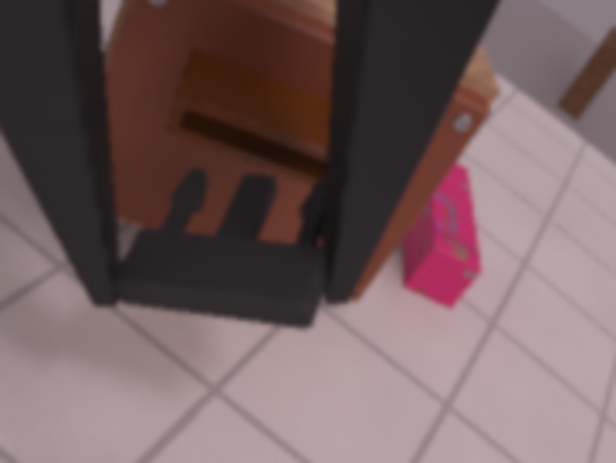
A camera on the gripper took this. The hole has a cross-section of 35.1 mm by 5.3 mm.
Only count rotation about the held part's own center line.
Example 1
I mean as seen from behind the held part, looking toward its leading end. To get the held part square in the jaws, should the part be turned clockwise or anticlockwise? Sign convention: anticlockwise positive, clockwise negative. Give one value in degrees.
-10

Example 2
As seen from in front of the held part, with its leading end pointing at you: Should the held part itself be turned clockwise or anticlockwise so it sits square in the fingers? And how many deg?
10° anticlockwise

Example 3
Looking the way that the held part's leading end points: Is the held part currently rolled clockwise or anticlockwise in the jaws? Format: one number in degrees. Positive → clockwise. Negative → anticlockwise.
-10
